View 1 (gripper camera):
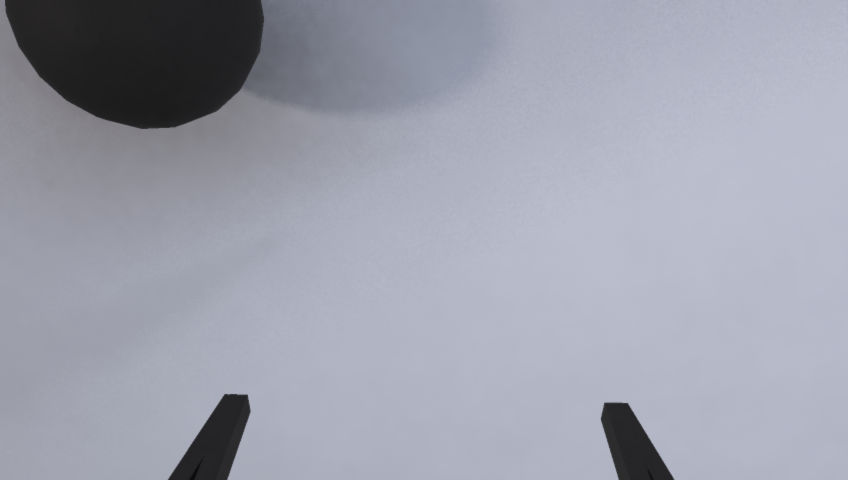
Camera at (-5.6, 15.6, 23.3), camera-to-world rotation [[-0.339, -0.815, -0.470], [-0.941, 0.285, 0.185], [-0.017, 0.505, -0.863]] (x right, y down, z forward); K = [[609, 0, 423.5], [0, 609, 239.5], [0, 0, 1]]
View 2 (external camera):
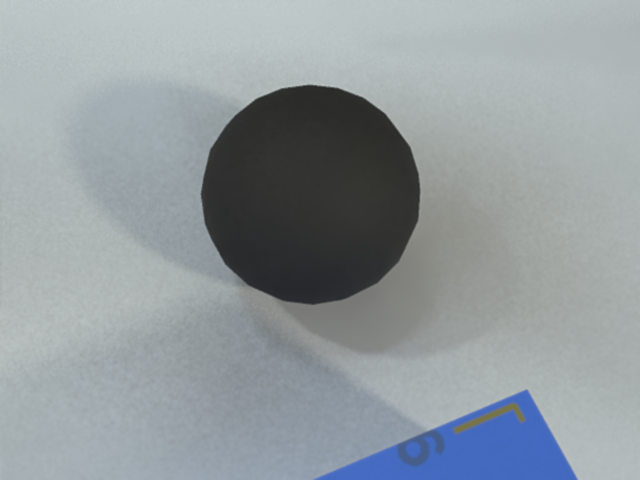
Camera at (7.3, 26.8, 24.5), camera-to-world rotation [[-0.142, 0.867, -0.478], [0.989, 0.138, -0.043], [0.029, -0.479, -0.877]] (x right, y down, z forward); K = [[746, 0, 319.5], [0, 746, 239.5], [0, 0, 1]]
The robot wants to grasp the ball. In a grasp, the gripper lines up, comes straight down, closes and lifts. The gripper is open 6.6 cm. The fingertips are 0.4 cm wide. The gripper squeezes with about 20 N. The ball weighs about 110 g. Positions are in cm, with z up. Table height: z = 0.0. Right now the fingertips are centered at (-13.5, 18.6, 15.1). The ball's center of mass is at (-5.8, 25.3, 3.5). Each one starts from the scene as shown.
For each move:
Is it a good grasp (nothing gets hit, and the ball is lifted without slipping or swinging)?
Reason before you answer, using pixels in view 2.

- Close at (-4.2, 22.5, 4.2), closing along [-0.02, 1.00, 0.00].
Open fingertips: (115, 202) and (322, 227)
Their height above the table: 4.2 cm
Way in: a finger hits the ball at (326, 174).
Answer: No

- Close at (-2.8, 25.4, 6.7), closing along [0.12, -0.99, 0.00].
Open fingertips: (182, 222) and (422, 230)
Their height above the table: 6.7 cm
Way in: clear.
Between the pads: nothing. They close 0.9 cm short of it.
Answer: No
